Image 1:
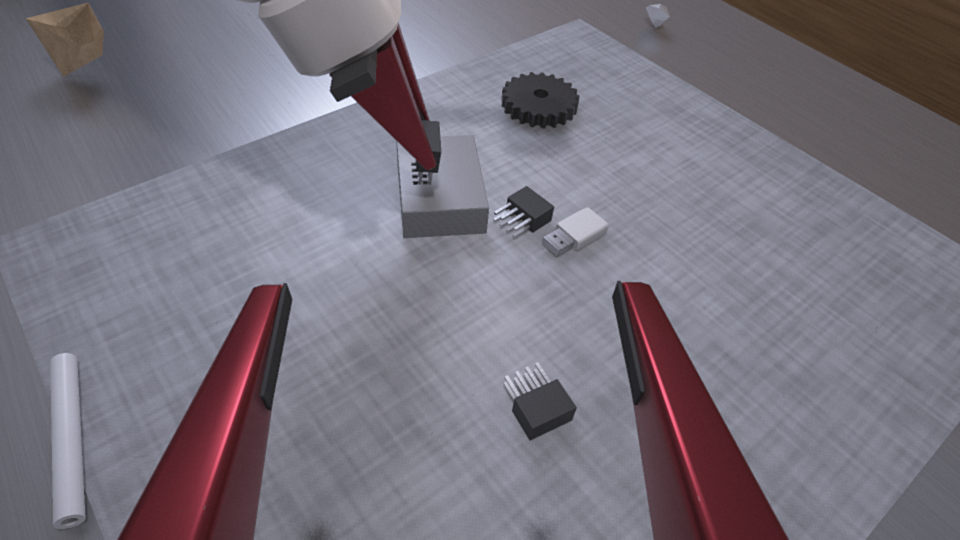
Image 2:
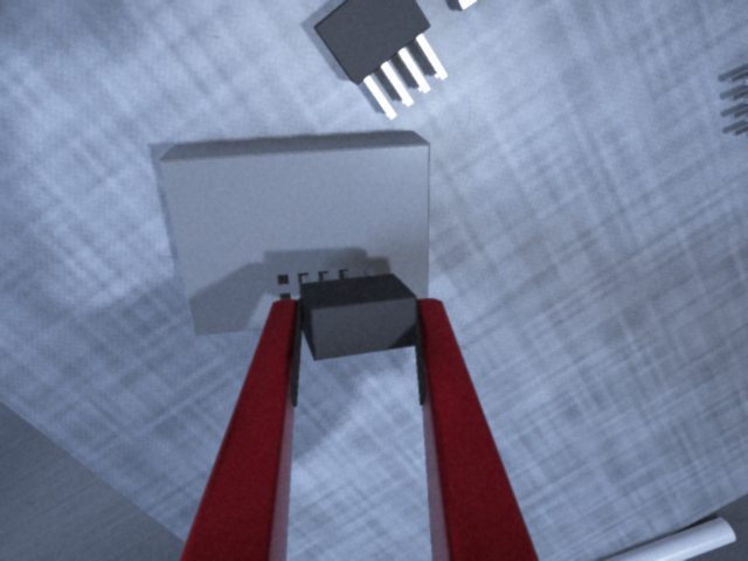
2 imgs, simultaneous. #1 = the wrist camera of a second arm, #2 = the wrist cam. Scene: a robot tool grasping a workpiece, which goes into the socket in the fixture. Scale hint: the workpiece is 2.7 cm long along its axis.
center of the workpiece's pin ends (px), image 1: [424, 172]
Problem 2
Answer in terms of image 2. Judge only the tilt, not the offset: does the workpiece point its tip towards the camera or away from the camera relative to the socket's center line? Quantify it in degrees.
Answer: away, 5°
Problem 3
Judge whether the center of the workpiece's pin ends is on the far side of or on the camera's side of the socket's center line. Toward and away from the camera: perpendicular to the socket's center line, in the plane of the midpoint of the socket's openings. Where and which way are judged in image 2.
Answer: camera's side
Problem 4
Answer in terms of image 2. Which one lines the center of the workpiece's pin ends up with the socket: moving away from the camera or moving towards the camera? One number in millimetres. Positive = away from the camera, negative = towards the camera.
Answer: 1.8
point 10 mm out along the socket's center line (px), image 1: [419, 158]
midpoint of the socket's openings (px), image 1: [419, 173]
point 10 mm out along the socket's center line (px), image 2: [317, 304]
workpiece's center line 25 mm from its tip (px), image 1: [428, 138]
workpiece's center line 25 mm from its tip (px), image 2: [363, 324]
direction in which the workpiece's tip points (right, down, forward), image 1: [-0.16, 0.55, 0.82]
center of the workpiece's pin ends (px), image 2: [337, 284]
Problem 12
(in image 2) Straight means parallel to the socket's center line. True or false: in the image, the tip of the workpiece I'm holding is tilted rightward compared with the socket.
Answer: False
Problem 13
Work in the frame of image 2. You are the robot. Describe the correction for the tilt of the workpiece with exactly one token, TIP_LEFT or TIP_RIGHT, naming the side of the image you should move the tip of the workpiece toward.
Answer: TIP_RIGHT
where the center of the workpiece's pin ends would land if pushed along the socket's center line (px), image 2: [335, 276]
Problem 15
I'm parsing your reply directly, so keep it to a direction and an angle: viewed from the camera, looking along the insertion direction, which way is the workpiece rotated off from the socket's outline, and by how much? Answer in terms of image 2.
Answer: clockwise 2°
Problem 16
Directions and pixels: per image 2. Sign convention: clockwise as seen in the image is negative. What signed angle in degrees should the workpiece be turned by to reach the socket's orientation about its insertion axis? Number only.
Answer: 2
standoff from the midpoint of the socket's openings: 5.0 mm
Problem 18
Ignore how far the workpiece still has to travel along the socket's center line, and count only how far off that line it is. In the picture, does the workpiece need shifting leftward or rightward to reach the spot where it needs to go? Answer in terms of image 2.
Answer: It needs shifting leftward.
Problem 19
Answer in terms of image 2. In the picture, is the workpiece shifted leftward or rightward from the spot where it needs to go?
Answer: It's shifted rightward.
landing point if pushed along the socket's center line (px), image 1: [424, 179]
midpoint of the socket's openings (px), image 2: [315, 286]
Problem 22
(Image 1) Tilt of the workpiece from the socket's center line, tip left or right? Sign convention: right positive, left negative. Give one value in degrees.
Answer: -6
